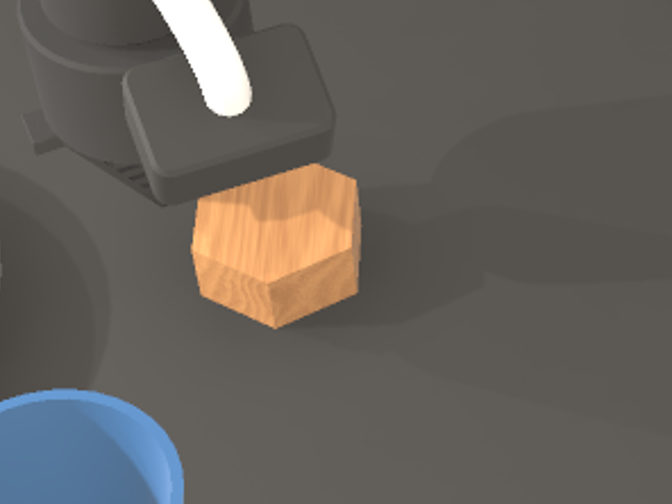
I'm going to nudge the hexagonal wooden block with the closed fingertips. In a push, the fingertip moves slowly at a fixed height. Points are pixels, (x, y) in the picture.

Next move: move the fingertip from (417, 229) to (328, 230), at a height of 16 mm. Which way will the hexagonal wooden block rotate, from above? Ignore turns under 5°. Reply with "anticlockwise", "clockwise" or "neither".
neither
